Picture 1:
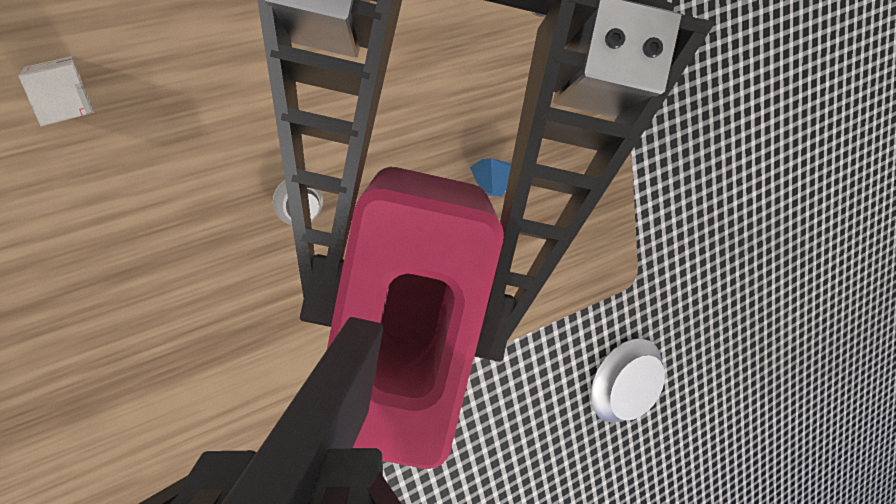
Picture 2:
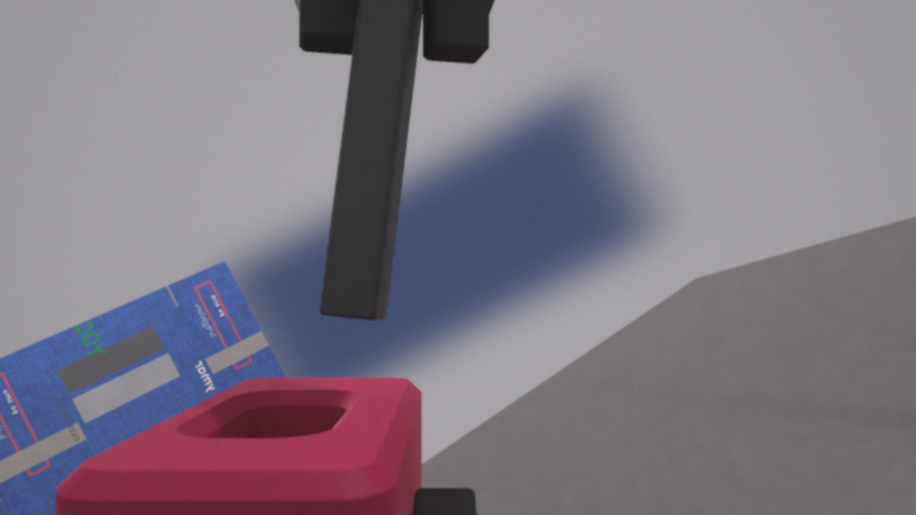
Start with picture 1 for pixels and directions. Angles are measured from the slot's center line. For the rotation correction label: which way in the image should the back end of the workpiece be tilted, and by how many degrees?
Right, 6°
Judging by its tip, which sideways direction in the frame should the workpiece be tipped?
Left
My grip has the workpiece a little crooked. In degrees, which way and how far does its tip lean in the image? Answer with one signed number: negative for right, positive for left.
-6°
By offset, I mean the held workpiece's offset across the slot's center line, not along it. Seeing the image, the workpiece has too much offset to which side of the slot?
The left
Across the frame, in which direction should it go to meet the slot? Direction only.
right
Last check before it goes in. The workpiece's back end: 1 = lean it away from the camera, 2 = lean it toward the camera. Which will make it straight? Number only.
2
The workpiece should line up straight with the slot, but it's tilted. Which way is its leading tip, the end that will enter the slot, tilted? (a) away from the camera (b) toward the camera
b
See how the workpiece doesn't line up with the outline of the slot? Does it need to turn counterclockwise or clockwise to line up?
clockwise
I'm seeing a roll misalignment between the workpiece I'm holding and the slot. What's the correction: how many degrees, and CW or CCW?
2° CW
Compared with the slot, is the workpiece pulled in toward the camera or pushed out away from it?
Pushed out
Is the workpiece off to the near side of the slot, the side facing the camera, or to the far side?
far
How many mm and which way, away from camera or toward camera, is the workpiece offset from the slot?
2.5 mm away from the camera.
